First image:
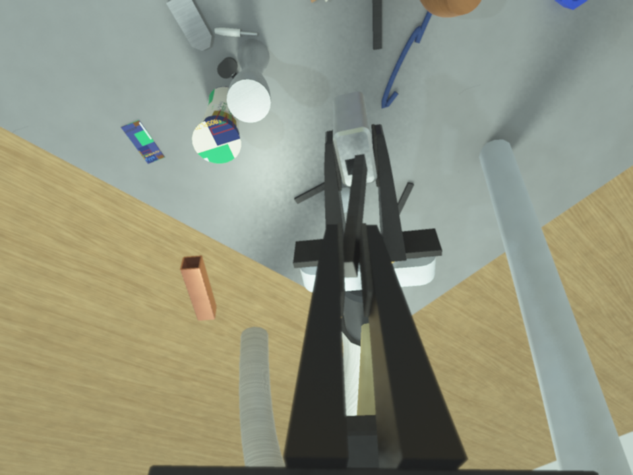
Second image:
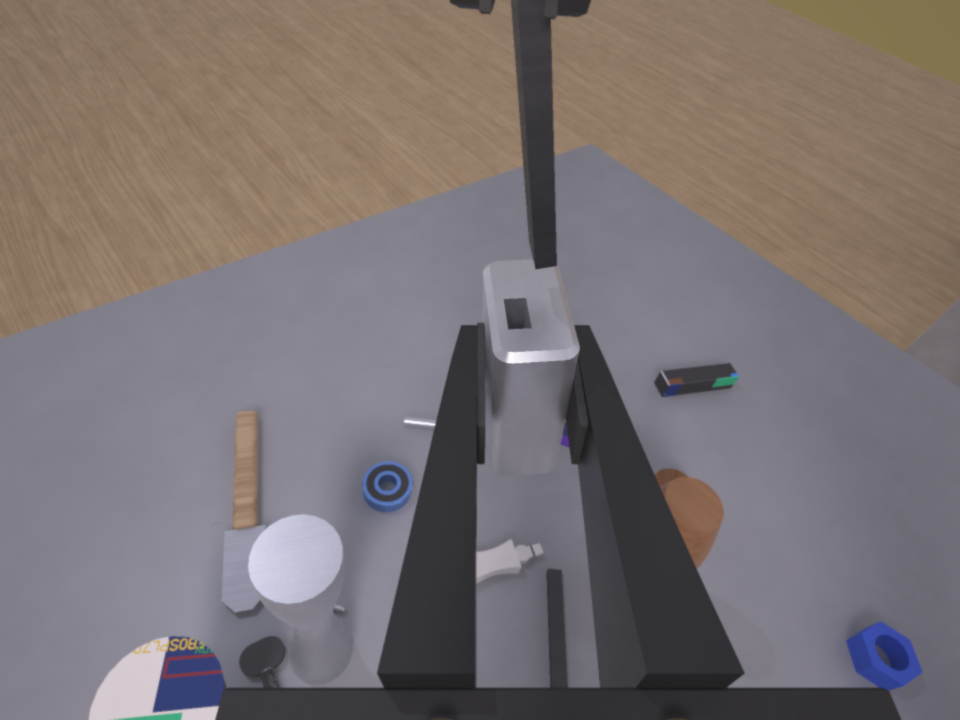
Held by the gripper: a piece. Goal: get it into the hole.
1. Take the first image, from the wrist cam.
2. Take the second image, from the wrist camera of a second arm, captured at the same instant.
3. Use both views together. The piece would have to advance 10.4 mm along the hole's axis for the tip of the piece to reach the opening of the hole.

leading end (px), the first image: (361, 162)
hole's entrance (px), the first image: (351, 167)
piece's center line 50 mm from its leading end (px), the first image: (353, 234)
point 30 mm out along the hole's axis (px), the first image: (353, 199)
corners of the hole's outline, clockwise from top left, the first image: (344, 159), (354, 158), (357, 173), (347, 175)
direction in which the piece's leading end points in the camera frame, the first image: [0.15, -0.72, 0.68]
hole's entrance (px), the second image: (517, 313)
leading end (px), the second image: (542, 253)
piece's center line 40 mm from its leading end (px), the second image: (533, 76)
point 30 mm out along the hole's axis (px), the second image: (525, 198)
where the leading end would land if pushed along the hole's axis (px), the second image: (538, 288)
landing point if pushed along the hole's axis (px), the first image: (360, 151)
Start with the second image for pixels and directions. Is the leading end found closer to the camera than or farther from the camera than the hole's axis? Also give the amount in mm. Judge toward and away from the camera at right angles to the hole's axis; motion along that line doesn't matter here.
farther, 8.8 mm
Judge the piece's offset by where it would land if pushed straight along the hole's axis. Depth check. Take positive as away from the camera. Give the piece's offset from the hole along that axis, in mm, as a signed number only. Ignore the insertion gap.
+8.8
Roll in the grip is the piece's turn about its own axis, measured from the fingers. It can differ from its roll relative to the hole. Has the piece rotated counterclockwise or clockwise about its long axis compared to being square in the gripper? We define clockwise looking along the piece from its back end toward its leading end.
counterclockwise
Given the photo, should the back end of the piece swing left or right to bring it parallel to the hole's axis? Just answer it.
right
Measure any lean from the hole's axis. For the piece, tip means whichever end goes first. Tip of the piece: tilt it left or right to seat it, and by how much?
Left by 7°
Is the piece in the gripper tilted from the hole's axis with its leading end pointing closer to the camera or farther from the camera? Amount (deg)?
farther, 5°
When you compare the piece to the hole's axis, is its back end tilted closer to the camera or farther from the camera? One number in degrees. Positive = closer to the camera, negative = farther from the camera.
5
